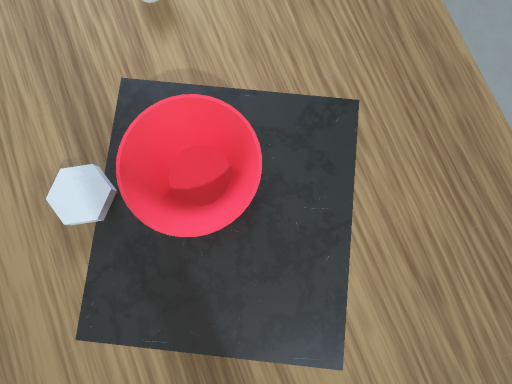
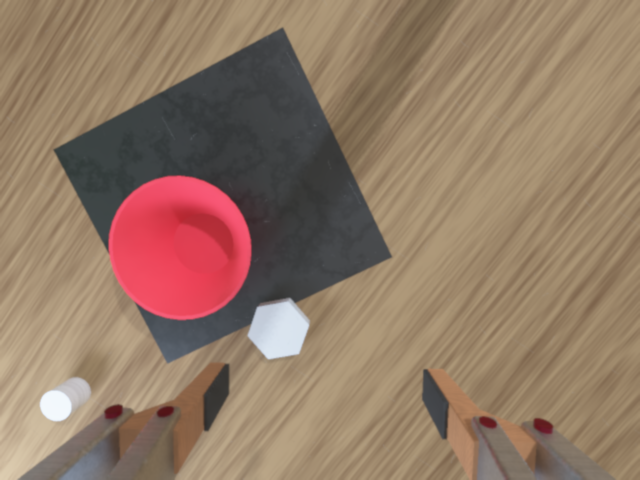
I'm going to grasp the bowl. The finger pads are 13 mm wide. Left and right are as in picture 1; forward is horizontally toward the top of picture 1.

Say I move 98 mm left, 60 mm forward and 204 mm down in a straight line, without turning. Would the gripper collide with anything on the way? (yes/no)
no
